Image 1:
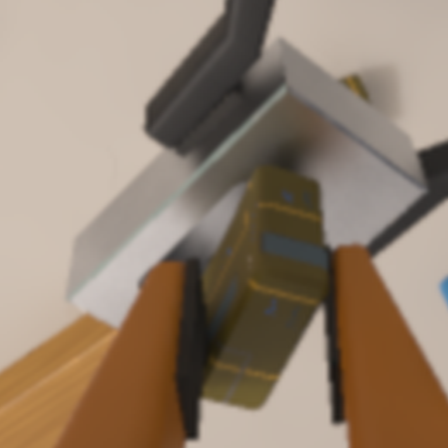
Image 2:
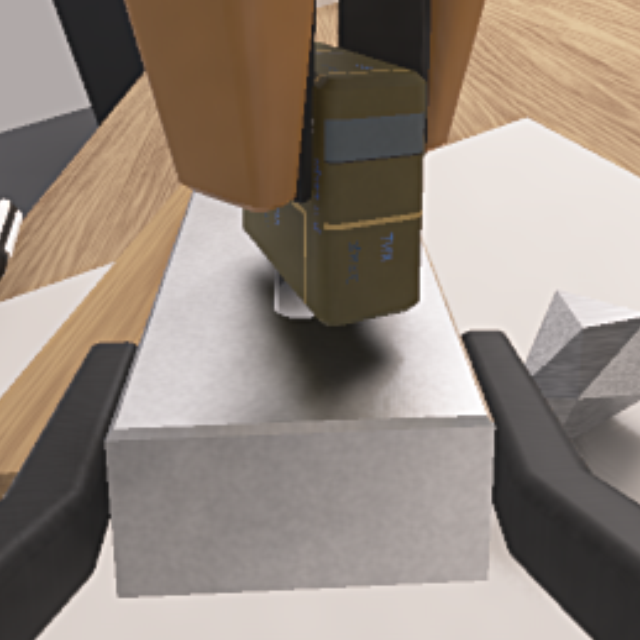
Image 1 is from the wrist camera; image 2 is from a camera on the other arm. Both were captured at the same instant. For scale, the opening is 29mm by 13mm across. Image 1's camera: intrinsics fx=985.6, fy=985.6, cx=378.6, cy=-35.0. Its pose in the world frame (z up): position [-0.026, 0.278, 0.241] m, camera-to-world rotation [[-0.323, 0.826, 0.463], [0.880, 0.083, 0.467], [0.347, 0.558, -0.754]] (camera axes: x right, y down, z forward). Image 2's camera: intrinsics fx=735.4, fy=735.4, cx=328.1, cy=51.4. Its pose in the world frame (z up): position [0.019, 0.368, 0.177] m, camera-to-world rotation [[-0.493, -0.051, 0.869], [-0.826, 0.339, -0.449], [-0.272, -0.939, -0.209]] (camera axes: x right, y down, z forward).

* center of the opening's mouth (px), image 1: (217, 251)
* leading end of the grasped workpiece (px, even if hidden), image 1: (260, 230)
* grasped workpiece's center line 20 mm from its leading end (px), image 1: (259, 323)
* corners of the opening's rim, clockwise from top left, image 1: (130, 286), (246, 176), (303, 215), (189, 321)
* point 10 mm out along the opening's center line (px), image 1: (218, 293)
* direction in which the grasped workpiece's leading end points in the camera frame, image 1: [-0.10, -0.45, 0.89]
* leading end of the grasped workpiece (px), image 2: (321, 267)
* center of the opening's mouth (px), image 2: (327, 253)
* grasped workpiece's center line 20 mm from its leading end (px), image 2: (323, 94)
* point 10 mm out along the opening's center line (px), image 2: (326, 179)
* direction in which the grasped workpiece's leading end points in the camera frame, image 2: [-0.01, 0.99, 0.14]
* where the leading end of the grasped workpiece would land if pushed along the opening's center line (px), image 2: (321, 292)
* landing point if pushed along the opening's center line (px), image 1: (259, 218)
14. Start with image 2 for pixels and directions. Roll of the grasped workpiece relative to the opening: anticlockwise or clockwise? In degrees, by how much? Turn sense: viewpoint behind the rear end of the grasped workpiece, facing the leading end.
anticlockwise, 21°
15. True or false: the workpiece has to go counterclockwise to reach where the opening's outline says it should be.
False.
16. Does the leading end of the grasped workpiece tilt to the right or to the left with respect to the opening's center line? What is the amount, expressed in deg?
left, 1°
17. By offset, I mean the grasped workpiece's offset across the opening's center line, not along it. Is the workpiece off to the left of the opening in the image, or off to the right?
It's off to the left.
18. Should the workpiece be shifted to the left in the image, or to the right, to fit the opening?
It should be shifted to the right.
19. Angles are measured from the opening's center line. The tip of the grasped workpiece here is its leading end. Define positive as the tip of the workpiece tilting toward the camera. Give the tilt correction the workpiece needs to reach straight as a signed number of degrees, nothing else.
-4
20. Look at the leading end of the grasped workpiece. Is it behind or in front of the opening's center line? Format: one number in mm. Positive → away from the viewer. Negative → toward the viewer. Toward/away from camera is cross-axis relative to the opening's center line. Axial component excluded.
-9.4
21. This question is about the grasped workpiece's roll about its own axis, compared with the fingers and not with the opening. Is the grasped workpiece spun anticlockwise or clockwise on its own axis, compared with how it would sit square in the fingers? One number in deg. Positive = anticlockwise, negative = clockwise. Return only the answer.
-27
